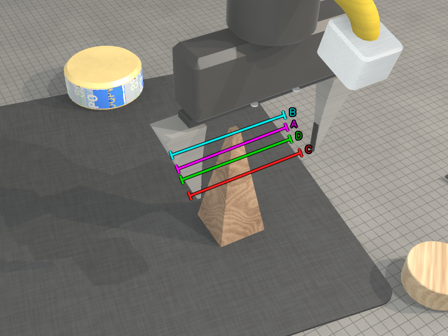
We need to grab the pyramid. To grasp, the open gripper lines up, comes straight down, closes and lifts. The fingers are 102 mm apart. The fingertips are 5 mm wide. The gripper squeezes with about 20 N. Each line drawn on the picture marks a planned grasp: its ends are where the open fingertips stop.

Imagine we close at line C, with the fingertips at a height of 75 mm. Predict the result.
The fingers miss it, and close on air.
